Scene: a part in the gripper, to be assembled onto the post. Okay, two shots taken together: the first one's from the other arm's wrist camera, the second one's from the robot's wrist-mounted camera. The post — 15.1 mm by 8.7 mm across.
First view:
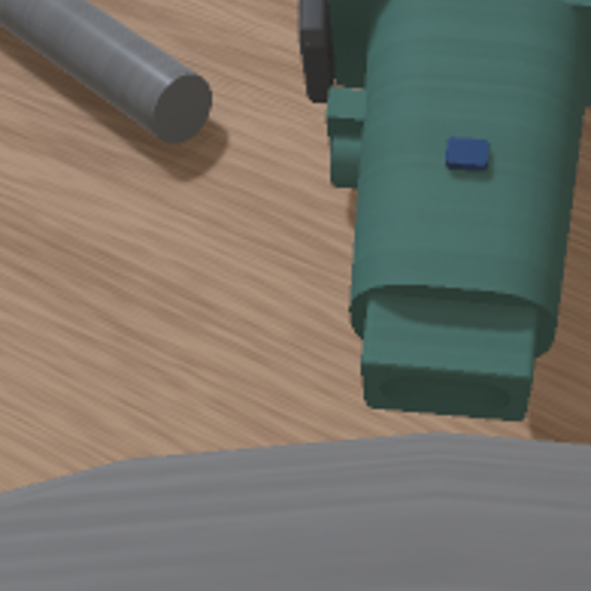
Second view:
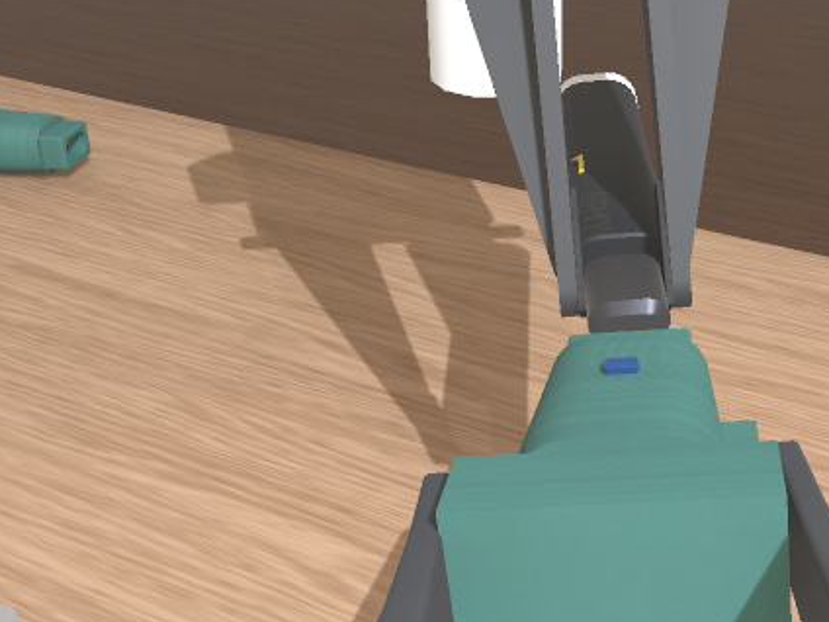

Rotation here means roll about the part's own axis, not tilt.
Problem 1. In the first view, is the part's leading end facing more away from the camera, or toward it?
Toward
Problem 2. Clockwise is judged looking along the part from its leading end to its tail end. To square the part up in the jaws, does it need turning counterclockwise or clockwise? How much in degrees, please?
0°
